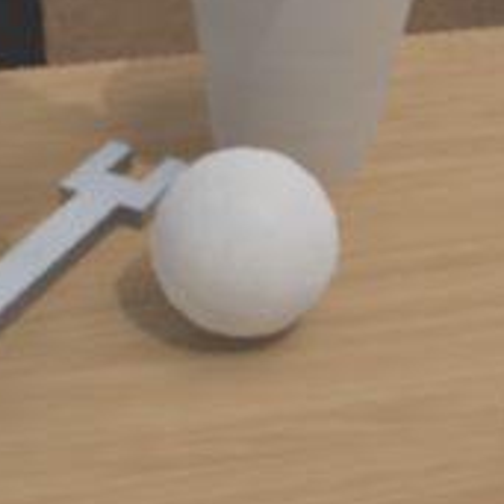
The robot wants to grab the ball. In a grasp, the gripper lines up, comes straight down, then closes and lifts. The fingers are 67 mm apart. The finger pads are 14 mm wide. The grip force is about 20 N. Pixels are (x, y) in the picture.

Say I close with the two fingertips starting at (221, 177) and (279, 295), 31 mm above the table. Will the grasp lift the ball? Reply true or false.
true
